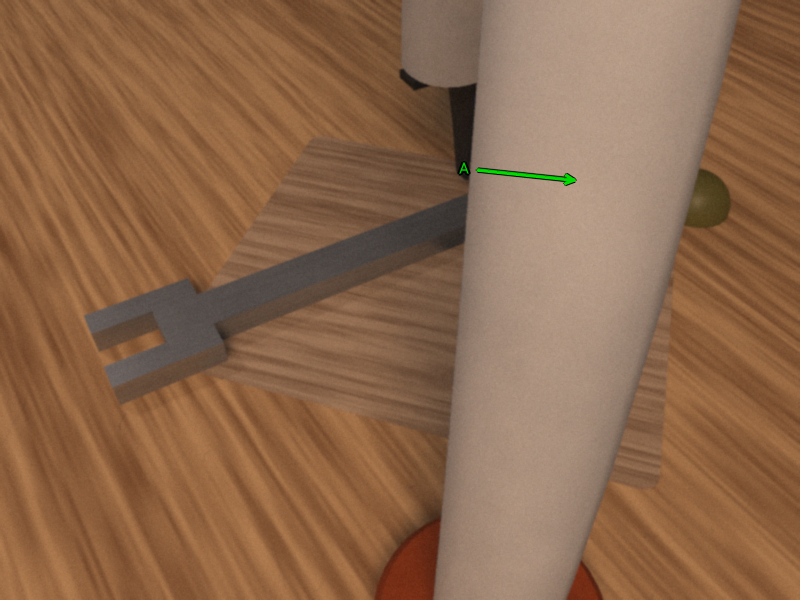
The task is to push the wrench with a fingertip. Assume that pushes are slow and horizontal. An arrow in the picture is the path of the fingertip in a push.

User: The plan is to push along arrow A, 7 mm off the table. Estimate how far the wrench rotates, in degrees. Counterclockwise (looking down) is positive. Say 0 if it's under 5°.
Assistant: 0

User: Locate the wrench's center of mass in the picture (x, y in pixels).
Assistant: [336, 268]
